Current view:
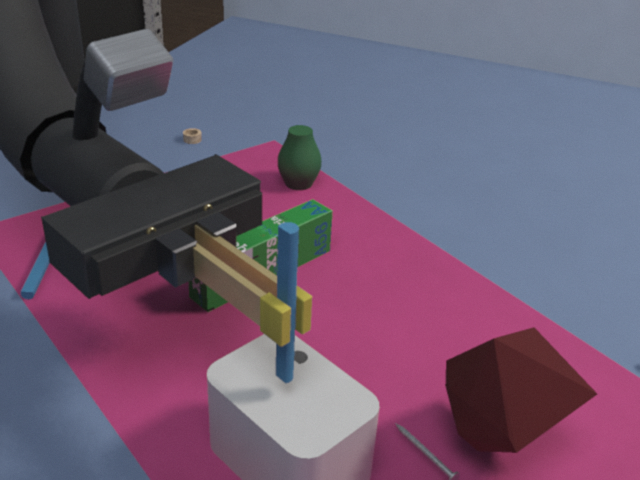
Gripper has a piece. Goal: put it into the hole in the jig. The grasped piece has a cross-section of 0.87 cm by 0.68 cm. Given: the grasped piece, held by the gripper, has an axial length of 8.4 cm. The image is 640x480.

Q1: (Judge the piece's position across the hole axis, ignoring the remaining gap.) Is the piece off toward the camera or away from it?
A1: toward
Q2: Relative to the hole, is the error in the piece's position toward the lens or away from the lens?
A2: Toward the lens
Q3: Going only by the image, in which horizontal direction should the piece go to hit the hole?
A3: Rightward
